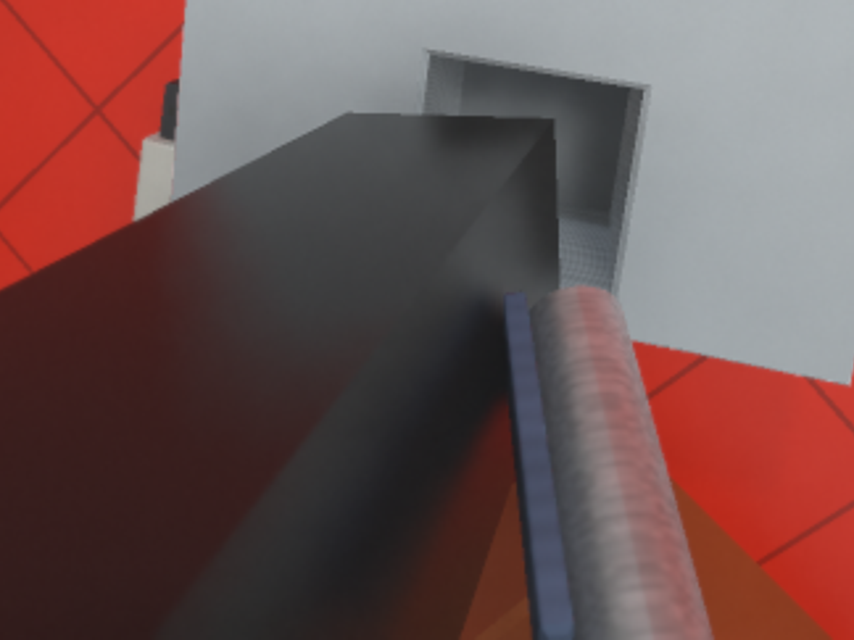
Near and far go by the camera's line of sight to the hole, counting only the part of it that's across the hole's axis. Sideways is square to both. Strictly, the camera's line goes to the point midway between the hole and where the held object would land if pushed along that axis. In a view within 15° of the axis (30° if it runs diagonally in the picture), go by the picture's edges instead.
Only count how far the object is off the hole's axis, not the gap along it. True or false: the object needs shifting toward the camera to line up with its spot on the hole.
True
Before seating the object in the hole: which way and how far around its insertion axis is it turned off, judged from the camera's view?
counterclockwise 10°
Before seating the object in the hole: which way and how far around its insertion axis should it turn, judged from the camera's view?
clockwise 10°
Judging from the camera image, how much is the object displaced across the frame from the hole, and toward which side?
6.6 mm toward the left
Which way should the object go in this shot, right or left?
It should go right.
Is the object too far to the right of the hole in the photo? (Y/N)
N
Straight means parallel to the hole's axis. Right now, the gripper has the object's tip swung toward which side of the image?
Right
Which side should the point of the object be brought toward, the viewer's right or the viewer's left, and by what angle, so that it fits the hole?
The viewer's left, 6°
